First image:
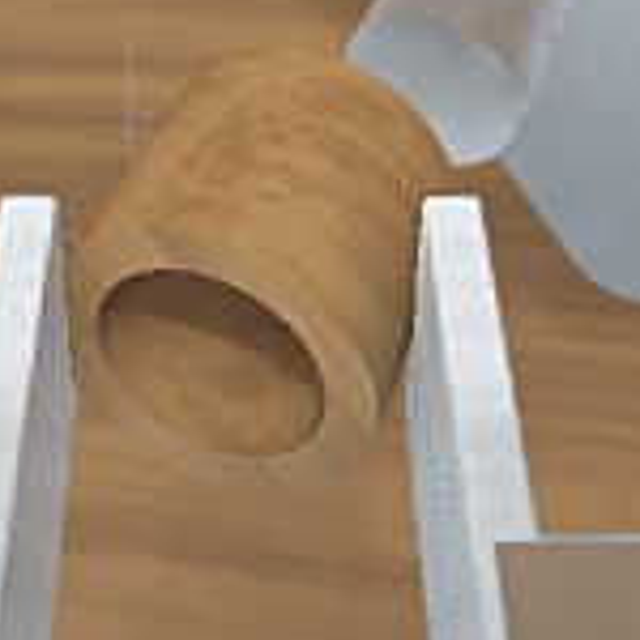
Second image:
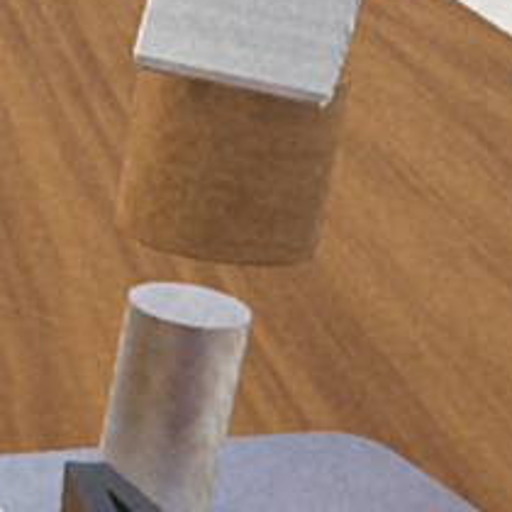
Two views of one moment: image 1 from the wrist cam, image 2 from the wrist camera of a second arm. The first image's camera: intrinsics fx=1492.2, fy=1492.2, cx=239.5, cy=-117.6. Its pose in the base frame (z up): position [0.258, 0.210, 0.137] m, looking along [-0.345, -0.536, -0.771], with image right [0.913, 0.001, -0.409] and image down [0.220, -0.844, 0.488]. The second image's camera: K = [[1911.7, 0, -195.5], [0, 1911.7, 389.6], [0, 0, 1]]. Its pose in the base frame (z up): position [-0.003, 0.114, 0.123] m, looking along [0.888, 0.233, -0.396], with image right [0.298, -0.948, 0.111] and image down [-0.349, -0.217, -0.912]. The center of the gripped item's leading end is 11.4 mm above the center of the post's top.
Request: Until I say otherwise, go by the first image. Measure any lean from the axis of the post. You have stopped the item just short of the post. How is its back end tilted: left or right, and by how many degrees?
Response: Right, 2°
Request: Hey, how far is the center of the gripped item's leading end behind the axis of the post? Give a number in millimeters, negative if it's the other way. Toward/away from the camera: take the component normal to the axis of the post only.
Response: 4
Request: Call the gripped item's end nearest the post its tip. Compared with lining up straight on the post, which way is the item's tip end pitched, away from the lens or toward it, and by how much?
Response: Away from the lens, 2°
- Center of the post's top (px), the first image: [429, 91]
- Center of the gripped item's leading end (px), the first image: [311, 171]
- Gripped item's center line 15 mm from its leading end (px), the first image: [243, 300]
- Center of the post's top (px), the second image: [189, 304]
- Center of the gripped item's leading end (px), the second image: [215, 236]
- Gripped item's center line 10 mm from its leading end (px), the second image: [229, 157]
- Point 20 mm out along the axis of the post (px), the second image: [220, 154]
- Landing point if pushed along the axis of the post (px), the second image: [197, 322]
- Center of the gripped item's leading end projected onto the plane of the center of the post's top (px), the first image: [360, 87]
